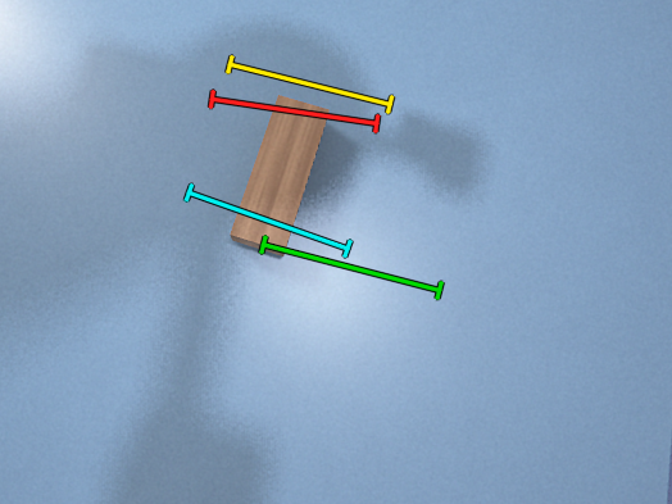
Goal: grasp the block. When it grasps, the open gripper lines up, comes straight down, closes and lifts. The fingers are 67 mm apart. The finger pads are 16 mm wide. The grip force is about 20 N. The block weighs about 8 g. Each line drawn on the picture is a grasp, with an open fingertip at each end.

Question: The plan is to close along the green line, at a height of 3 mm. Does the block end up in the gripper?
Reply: No
